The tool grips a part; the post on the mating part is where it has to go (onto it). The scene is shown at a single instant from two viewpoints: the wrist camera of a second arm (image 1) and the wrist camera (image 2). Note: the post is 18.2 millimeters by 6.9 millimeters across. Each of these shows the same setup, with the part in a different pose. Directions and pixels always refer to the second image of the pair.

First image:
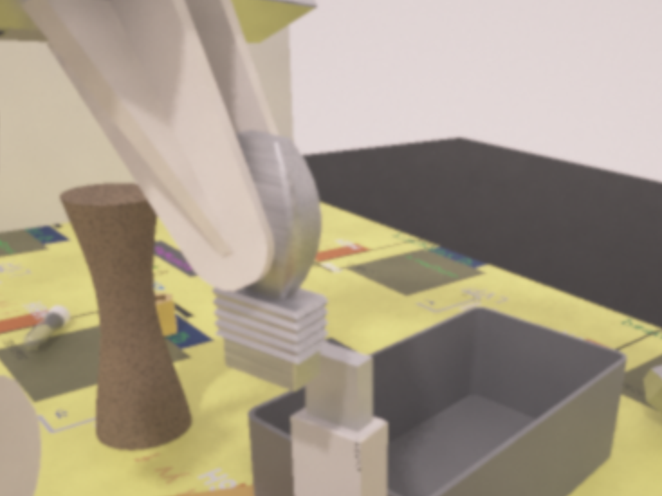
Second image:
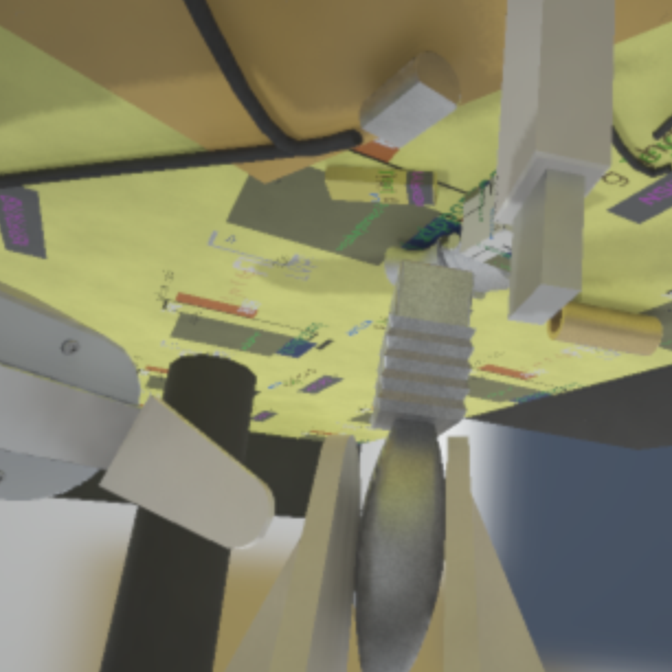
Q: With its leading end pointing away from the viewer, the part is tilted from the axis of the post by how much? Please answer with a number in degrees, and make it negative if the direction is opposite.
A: -3
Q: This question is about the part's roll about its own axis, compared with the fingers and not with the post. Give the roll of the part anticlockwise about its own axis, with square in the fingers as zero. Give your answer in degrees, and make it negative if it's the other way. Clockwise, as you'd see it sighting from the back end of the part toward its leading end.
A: -9
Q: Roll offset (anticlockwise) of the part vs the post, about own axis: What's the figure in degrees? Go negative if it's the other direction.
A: 3

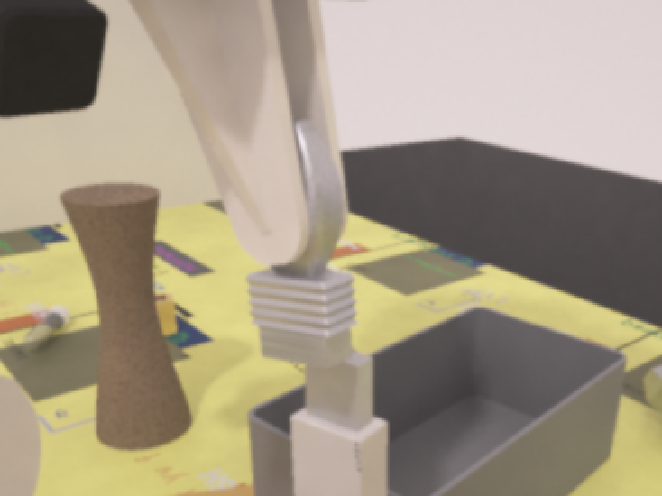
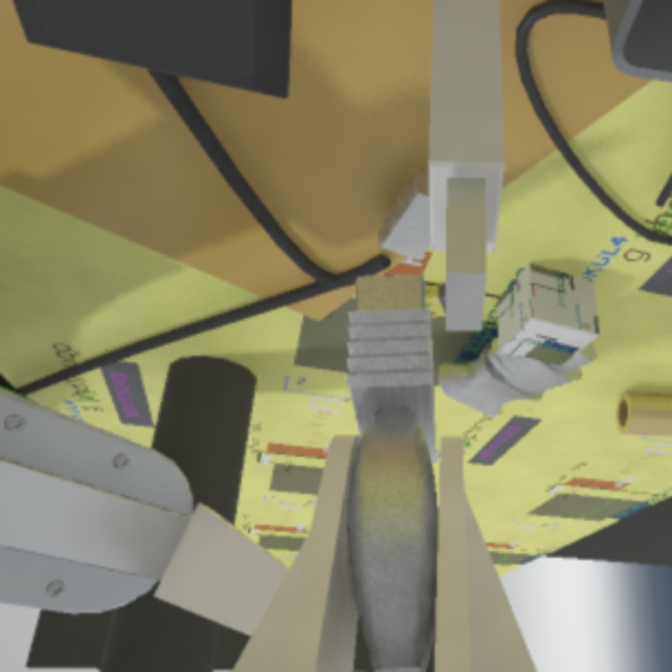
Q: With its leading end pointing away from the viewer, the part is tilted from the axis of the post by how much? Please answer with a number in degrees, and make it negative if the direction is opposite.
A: 7
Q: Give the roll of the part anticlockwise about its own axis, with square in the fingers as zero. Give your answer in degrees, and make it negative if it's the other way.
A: 0
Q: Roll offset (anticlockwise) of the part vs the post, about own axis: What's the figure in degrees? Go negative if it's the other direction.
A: 0
